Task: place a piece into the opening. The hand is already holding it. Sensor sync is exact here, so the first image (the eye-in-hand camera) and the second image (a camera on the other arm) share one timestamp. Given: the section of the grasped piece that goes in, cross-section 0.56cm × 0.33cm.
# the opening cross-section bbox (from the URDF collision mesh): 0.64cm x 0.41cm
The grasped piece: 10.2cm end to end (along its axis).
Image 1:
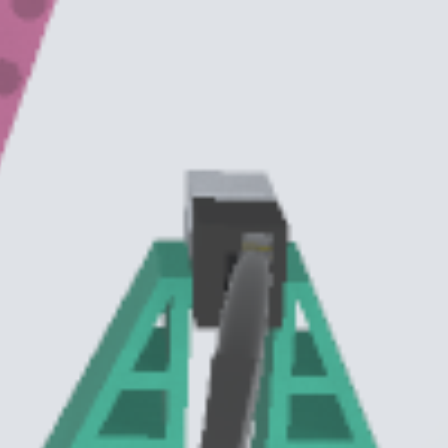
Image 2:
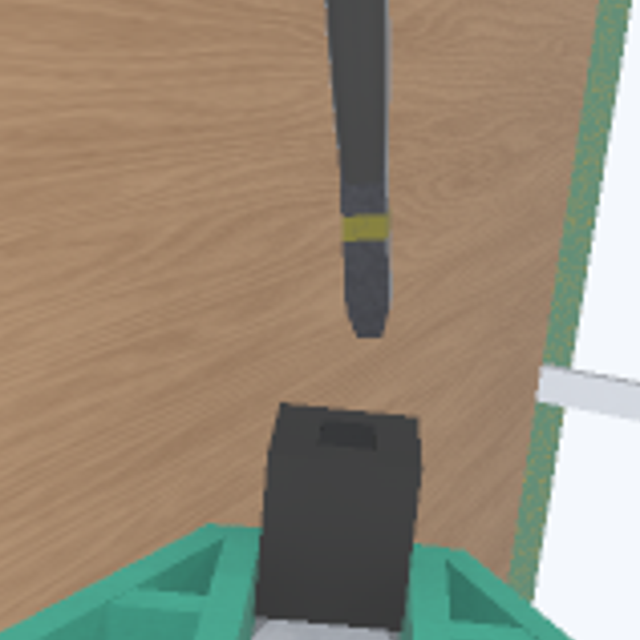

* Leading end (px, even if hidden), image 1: (257, 250)
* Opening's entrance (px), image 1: (241, 278)
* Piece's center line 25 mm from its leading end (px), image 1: (246, 314)
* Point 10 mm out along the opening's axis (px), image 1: (248, 303)
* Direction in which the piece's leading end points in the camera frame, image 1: [0.04, -0.40, 0.91]
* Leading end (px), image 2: (370, 334)
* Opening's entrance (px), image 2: (347, 434)
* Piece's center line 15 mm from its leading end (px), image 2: (363, 137)
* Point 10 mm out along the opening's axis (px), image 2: (360, 305)
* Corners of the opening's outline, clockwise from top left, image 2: (322, 419), (374, 425), (374, 449), (318, 444)
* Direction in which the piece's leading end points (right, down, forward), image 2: [0.04, 0.94, 0.33]
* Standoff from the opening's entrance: 0.67 cm
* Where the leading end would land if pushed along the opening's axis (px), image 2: (362, 415)
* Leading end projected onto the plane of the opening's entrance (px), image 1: (252, 235)
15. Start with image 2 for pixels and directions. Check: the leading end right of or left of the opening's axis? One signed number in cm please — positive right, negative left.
0.10
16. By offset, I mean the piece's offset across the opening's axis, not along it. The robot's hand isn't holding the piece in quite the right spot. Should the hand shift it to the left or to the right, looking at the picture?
It should shift it to the left.
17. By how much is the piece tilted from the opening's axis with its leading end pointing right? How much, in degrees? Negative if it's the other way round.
8
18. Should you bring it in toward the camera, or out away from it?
In toward the camera
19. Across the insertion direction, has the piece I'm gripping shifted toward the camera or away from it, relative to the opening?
It has shifted away from the camera.
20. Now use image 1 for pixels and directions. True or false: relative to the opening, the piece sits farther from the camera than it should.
False
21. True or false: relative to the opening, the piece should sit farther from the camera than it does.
True
